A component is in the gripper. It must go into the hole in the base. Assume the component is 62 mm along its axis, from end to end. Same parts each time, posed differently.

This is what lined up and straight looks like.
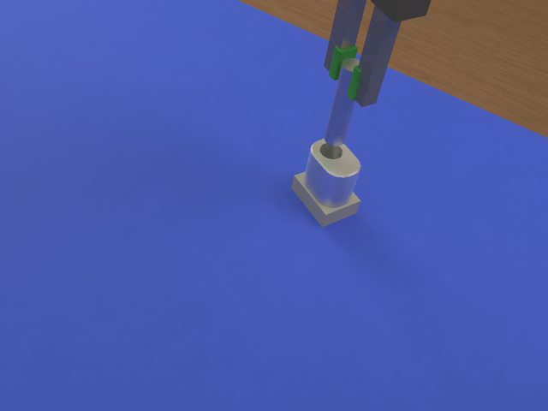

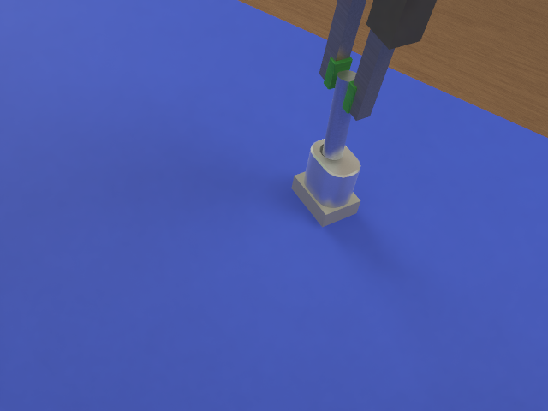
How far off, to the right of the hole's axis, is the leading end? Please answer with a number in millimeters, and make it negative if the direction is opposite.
1.4

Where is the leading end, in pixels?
(332, 153)

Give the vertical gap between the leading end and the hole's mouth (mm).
1.0

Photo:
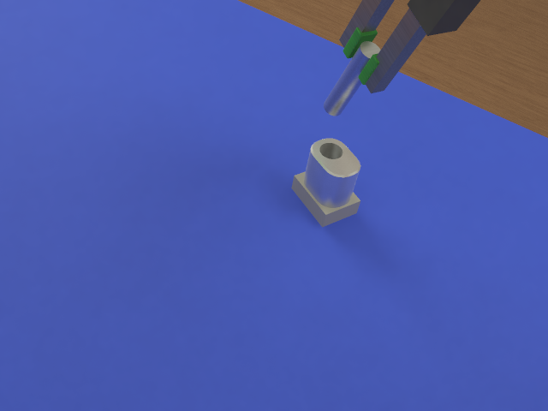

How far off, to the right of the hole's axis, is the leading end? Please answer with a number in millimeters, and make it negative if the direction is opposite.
-6.5

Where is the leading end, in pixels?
(332, 107)

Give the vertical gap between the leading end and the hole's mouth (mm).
17.6

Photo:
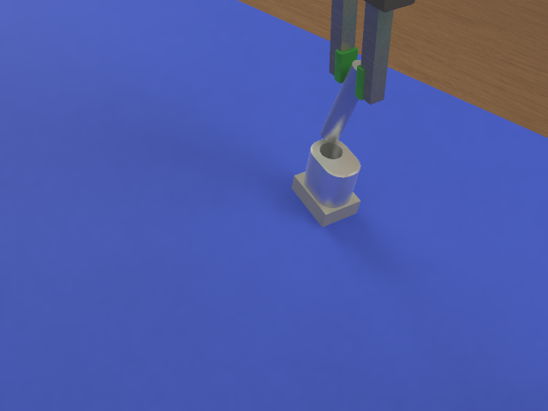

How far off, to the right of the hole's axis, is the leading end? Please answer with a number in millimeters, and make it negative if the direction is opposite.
-3.7

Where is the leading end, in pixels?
(329, 135)

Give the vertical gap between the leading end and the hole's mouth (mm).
3.8

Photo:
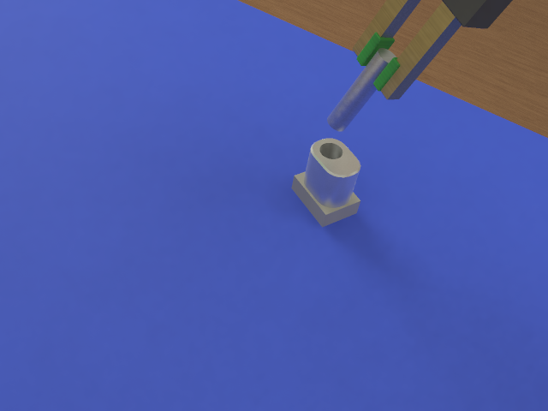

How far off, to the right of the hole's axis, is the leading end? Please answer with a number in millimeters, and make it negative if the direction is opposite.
-1.4

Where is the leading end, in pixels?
(336, 123)

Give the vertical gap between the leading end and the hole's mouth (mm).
22.9

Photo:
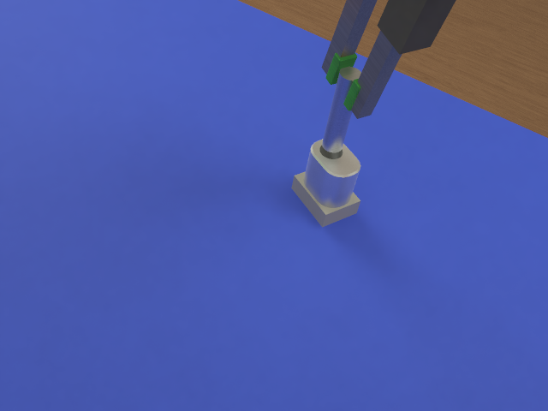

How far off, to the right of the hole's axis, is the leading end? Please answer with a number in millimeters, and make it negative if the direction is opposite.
-0.3

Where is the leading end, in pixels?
(332, 145)

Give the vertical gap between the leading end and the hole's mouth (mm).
4.9

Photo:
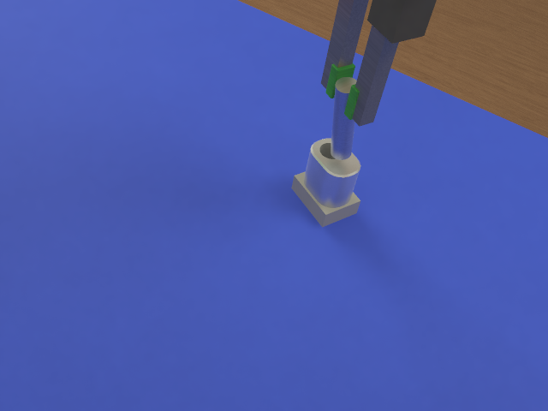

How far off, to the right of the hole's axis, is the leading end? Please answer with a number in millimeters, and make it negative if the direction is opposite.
6.8

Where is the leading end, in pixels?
(341, 151)

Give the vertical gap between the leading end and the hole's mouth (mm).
7.7
